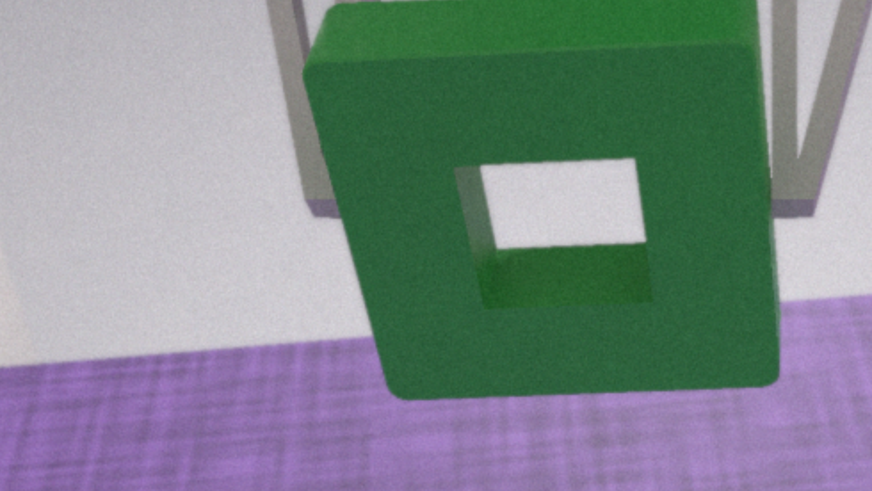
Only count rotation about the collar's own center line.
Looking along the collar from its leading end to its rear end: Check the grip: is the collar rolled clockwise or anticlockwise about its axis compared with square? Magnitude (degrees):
Anticlockwise, 3°
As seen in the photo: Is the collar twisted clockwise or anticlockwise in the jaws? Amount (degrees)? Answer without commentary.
Anticlockwise, 3°
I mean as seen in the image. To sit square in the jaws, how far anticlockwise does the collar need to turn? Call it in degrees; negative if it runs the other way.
-3
